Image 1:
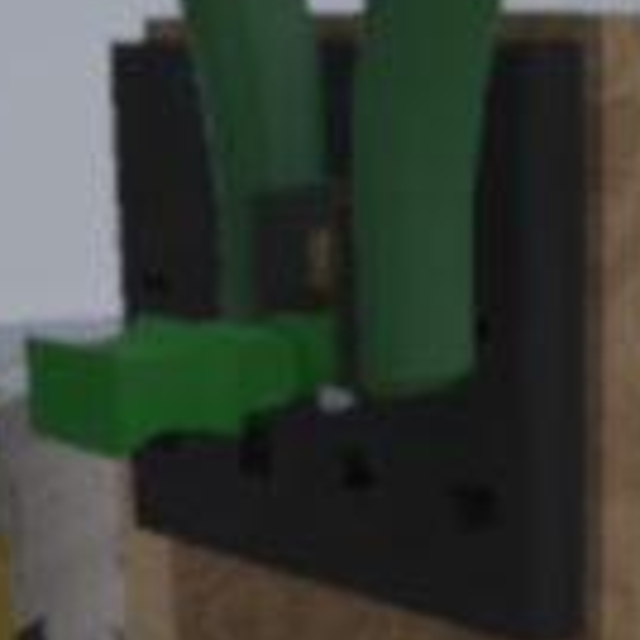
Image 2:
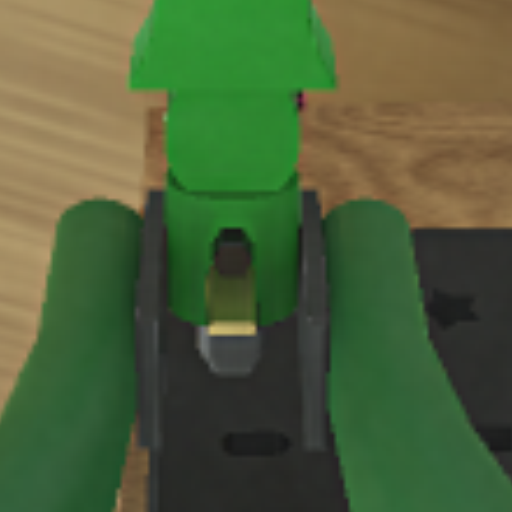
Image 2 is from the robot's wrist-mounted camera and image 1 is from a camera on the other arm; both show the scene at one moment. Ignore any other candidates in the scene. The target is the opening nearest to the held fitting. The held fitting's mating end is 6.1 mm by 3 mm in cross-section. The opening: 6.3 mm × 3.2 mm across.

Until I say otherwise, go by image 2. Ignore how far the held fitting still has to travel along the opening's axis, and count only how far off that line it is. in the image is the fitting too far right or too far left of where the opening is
too far left
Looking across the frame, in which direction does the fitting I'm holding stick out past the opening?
To the left.
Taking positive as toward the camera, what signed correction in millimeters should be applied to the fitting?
-1.1 mm
